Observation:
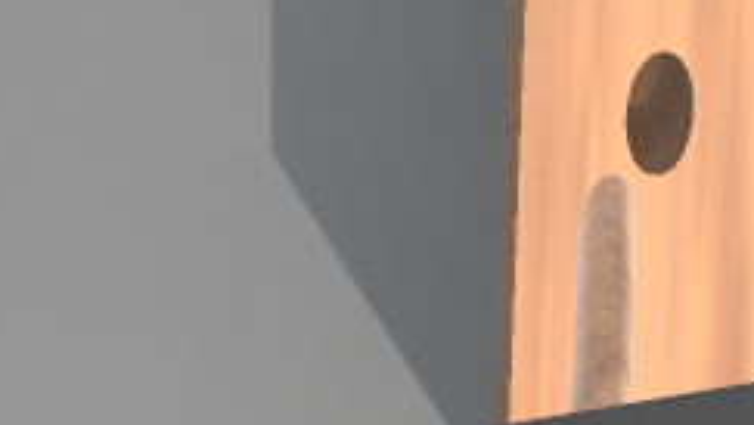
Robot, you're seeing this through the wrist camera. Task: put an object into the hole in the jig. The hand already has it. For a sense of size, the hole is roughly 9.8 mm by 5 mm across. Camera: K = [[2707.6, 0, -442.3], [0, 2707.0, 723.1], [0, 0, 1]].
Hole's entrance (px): (659, 114)
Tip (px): (606, 226)
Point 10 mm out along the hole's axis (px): (670, 140)
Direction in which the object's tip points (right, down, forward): [0.29, -0.65, 0.70]
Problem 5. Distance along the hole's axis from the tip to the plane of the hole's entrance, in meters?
Hard to tell when looking along the axis: roughly 0.004 to 0.028 m. A look from the side would settle it.
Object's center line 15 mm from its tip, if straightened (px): (621, 277)
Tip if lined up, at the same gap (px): (683, 171)
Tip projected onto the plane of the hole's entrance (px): (589, 165)
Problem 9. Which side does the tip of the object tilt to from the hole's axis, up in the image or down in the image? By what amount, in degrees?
18 deg up
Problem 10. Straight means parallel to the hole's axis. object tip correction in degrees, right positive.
-2
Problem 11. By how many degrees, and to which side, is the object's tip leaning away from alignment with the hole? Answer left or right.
2 degrees, right
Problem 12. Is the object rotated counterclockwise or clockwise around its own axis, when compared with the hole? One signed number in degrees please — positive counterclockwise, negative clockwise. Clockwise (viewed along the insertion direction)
-2
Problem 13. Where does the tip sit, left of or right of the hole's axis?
Left
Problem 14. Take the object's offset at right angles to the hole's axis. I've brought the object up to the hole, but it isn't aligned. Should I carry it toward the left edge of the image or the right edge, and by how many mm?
The right edge, 5 mm
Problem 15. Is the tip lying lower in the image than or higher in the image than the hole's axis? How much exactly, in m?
0.004 m lower
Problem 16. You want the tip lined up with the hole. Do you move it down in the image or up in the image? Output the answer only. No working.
Up
